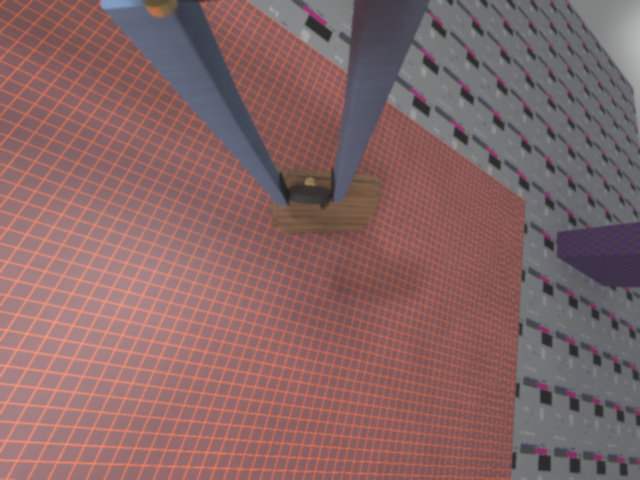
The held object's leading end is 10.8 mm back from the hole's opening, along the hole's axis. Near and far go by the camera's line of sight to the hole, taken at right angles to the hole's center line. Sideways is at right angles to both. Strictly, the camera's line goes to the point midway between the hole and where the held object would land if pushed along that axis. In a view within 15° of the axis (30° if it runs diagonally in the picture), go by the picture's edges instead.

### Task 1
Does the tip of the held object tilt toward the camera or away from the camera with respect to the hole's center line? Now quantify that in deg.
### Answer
Away, 17.5°

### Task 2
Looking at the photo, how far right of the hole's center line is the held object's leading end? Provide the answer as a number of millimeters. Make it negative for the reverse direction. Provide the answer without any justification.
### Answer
-1.7

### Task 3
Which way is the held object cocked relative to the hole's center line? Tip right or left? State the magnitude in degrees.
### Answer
Right, 9.9°

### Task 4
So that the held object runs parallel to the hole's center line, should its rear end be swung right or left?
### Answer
Right

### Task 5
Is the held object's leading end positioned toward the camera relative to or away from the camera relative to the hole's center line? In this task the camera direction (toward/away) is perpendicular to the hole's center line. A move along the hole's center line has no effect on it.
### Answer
Toward

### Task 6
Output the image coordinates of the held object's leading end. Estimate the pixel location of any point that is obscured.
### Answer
[310, 183]

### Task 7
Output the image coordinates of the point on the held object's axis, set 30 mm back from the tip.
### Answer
[309, 197]

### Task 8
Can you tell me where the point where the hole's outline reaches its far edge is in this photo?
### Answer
[327, 209]

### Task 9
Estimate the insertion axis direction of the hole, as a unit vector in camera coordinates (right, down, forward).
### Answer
[-0.31, -0.67, 0.67]

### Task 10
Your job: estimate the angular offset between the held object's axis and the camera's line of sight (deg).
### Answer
18.6°

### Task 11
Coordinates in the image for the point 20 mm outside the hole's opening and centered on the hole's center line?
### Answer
[332, 218]

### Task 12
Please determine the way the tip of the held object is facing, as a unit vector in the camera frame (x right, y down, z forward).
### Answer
[-0.03, -0.55, 0.83]
